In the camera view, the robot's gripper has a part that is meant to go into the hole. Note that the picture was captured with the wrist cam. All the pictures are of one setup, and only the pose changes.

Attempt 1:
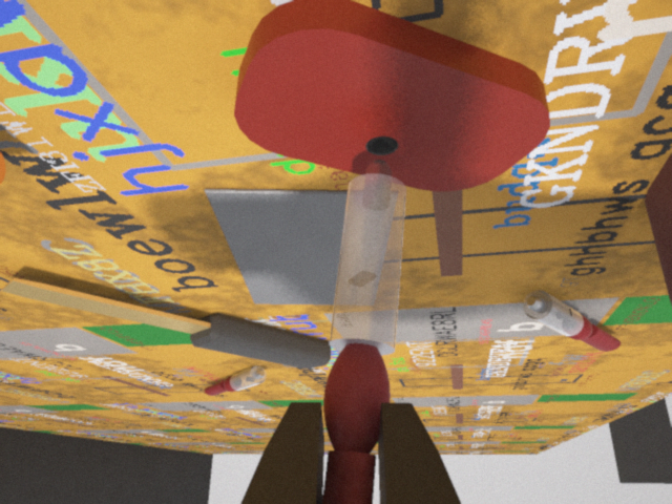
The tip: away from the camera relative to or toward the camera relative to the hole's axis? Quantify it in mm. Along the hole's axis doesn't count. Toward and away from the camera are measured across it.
away, 1.3 mm
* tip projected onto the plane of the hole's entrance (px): (379, 150)
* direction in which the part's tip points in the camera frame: [0.11, -0.91, 0.40]
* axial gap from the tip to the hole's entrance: 3.1 mm

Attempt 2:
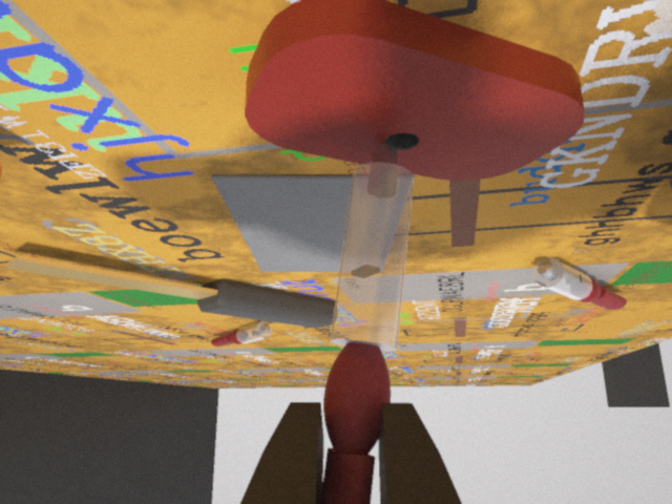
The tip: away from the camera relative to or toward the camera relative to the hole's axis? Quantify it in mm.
away, 0.6 mm
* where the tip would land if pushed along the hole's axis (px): (386, 144)
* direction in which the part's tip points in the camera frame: [0.13, -0.95, 0.28]
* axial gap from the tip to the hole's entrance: 0.8 mm
